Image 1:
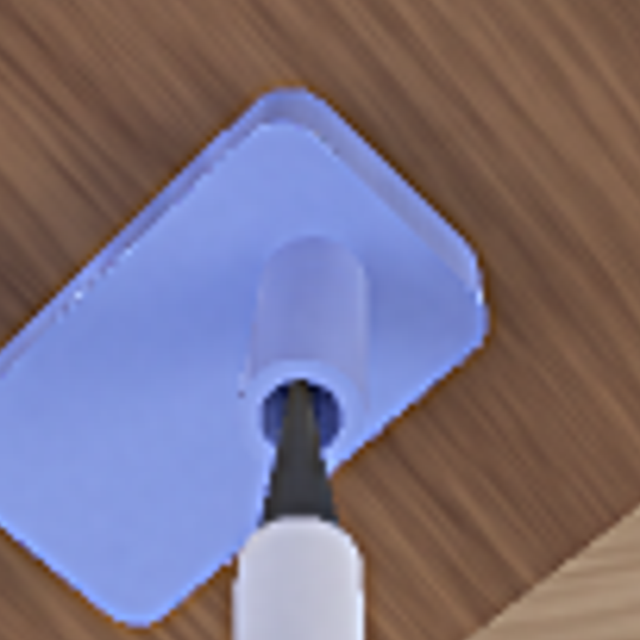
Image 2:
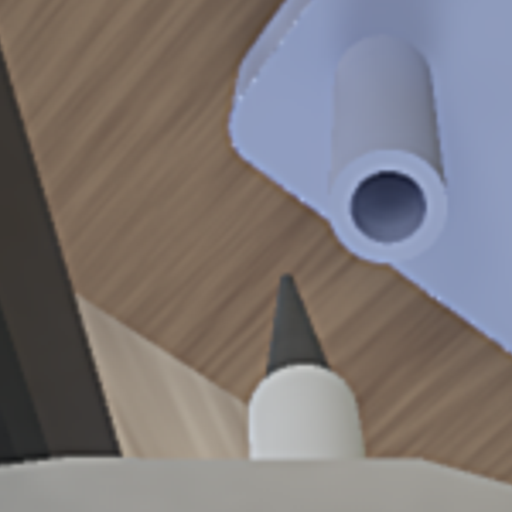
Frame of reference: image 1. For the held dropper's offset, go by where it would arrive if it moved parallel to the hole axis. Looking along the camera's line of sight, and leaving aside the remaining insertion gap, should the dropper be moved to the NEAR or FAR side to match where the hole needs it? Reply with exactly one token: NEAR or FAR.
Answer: FAR
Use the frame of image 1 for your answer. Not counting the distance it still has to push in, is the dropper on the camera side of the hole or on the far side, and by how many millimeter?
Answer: On the camera side, 12 mm.
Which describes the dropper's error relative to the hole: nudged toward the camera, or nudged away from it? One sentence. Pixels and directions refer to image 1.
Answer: It's nudged toward the camera.
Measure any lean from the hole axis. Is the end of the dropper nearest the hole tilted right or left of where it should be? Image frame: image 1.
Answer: left
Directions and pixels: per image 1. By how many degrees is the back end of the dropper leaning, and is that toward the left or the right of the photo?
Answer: 3°, toward the right.
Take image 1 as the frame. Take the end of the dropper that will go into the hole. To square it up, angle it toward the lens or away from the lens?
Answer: Away from the lens
